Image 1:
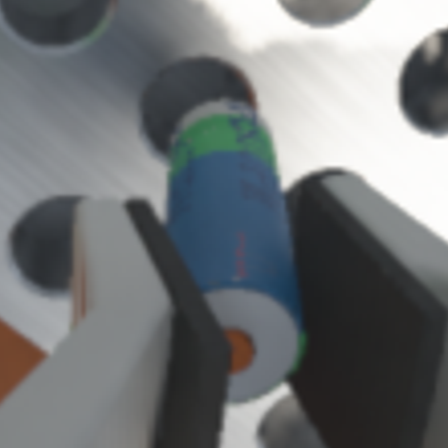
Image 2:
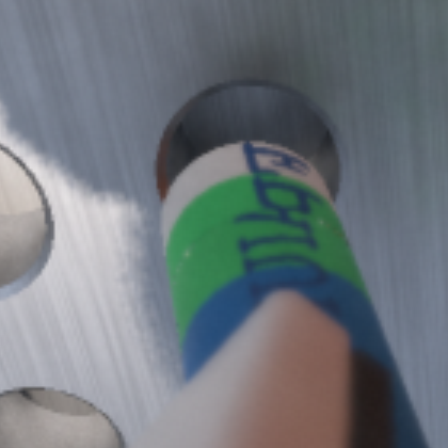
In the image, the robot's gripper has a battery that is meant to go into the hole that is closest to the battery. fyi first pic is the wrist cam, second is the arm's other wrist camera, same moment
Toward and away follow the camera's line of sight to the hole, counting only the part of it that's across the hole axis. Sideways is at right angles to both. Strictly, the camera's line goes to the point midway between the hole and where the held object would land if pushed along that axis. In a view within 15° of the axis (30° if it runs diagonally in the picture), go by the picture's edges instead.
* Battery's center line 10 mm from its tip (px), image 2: (266, 288)
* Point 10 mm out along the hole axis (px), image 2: (253, 224)
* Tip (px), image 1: (221, 148)
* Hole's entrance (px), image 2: (254, 178)
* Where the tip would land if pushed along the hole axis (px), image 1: (205, 119)
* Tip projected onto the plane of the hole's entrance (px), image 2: (249, 164)

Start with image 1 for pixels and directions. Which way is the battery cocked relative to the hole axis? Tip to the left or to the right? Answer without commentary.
Right

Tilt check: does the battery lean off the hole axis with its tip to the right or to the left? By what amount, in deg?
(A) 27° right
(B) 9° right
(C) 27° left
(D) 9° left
B
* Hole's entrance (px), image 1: (197, 114)
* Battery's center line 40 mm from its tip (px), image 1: (227, 295)
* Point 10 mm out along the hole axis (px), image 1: (210, 138)

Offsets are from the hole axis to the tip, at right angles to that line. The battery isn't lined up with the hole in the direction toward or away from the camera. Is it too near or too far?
Too far

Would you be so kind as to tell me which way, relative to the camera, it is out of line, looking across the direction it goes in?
Away from the camera
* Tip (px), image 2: (247, 220)
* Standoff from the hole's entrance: 12.1 mm
